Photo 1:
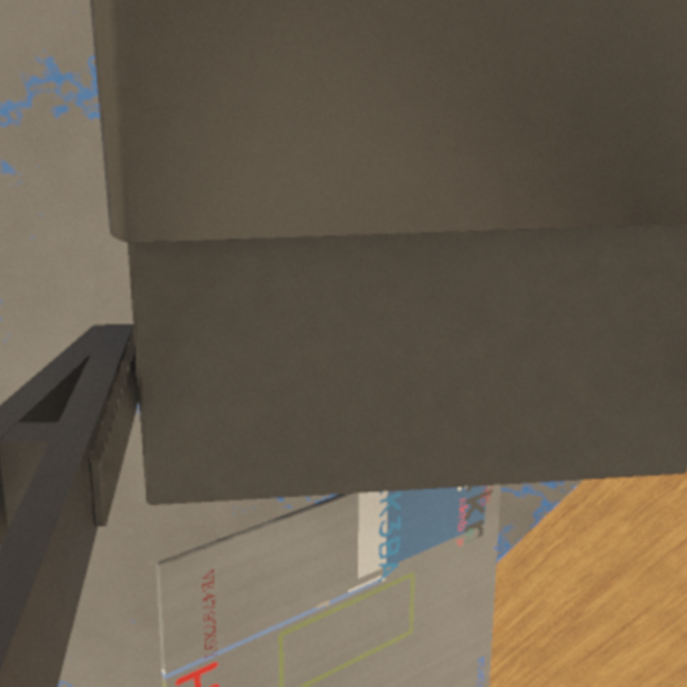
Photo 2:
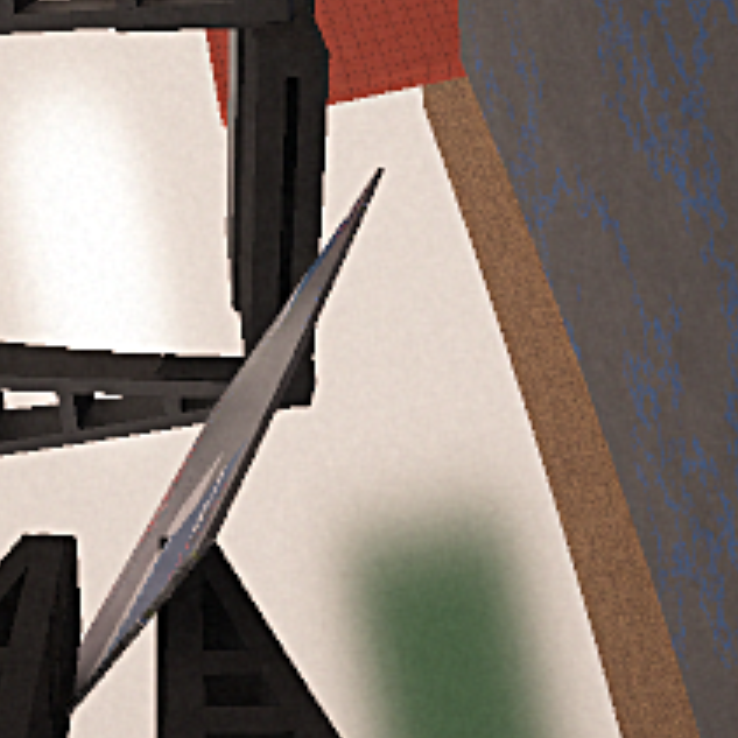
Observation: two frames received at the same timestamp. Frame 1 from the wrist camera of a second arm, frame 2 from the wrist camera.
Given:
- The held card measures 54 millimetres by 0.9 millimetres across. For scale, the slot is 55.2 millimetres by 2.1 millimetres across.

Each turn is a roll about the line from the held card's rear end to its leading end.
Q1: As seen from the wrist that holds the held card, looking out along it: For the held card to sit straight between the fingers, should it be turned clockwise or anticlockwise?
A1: anticlockwise
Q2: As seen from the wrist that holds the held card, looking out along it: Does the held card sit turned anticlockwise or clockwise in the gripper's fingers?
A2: clockwise
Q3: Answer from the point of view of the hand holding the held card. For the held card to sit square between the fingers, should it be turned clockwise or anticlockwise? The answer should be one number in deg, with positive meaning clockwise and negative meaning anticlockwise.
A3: -28
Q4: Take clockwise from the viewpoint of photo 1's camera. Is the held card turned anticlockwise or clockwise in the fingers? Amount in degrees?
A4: 28 degrees anticlockwise
